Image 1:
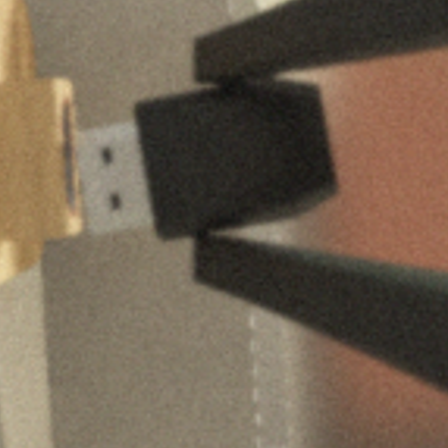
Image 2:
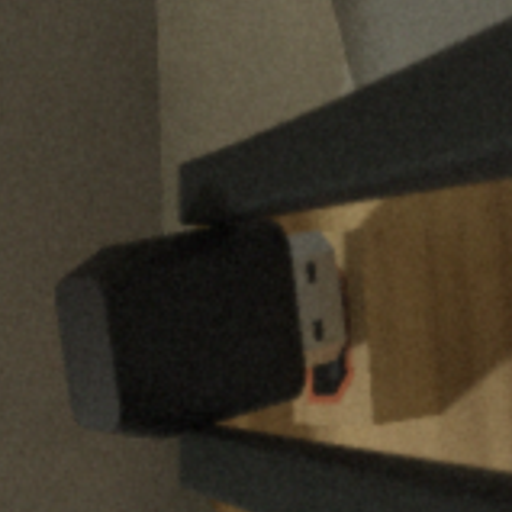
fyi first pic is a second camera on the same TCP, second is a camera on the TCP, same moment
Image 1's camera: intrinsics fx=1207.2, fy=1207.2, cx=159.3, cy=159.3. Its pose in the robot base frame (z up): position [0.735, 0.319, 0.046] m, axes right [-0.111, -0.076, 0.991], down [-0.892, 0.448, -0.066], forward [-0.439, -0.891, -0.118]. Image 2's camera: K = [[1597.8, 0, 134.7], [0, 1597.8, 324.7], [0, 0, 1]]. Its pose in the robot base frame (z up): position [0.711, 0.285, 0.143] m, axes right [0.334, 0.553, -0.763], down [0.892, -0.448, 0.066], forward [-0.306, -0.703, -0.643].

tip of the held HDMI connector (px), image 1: [82, 183]
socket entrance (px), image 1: [68, 156]
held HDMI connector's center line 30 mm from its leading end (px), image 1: [303, 143]
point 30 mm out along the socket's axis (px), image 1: [288, 142]
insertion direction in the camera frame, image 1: [-0.99, 0.07, 0.12]
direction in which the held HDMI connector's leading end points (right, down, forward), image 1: [-0.98, 0.18, 0.11]
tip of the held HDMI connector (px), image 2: [326, 294]
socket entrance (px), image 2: [326, 328]
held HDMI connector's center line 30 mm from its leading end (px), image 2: [113, 347]
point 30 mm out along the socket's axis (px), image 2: [115, 349]
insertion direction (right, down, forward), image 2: [0.76, -0.07, 0.64]
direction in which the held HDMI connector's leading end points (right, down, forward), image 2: [0.75, -0.18, 0.63]
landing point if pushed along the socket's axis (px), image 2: [340, 293]
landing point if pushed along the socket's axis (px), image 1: [67, 184]
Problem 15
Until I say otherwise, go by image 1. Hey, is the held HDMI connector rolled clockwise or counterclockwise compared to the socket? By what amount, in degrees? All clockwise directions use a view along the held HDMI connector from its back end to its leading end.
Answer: clockwise, 2 degrees
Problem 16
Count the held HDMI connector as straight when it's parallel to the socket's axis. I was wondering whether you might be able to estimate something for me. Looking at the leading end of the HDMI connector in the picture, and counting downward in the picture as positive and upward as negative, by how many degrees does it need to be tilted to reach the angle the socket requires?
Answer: -7°
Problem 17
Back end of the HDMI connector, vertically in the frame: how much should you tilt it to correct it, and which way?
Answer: 7°, down
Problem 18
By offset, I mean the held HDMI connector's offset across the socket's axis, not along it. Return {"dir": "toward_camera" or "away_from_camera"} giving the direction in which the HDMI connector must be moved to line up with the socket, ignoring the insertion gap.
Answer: {"dir": "away_from_camera"}
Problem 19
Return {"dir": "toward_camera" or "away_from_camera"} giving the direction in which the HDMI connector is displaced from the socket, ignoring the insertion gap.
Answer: {"dir": "toward_camera"}
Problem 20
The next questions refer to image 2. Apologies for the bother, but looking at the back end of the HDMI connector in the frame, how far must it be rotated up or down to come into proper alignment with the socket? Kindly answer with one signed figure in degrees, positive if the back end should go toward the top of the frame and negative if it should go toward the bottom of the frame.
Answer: +7°
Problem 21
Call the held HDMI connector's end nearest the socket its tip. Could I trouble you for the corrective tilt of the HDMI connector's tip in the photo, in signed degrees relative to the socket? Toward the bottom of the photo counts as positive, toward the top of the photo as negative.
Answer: +7°
